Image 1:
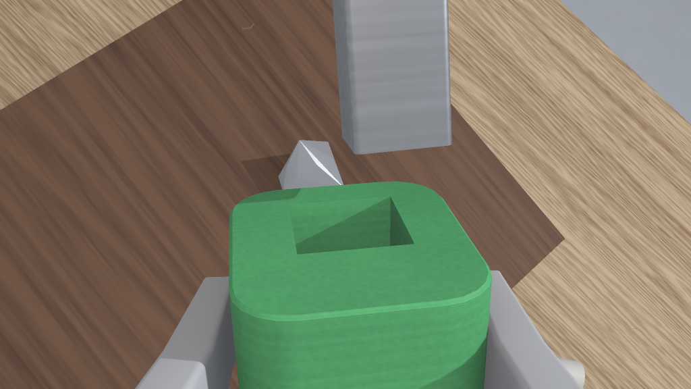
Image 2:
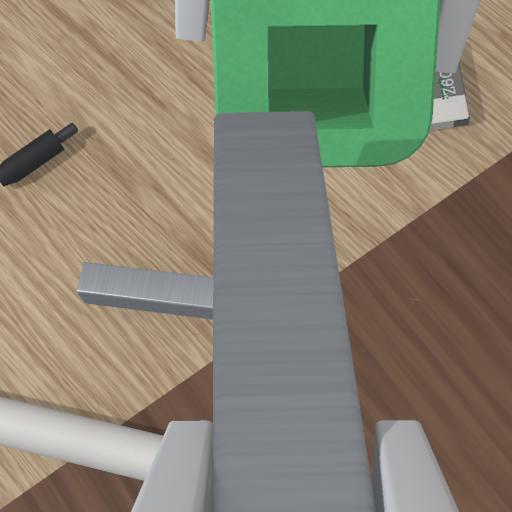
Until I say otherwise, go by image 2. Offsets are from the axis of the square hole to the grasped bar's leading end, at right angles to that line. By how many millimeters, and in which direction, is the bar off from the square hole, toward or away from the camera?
8 mm away from the camera
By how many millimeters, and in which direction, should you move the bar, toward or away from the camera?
8 mm toward the camera
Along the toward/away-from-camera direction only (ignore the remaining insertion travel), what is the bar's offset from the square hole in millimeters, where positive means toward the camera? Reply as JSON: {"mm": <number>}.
{"mm": -8}
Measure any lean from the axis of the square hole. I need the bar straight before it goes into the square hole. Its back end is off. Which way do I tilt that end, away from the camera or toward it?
Toward the camera.
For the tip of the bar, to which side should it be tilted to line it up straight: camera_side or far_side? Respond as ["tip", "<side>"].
["tip", "far_side"]
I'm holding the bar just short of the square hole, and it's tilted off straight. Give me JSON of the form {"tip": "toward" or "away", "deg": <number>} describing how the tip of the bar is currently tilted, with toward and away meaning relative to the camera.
{"tip": "toward", "deg": 8}
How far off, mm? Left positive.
10 mm
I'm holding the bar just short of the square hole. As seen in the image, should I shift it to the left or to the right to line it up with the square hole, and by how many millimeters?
To the right, 10 mm
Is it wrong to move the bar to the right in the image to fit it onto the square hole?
No
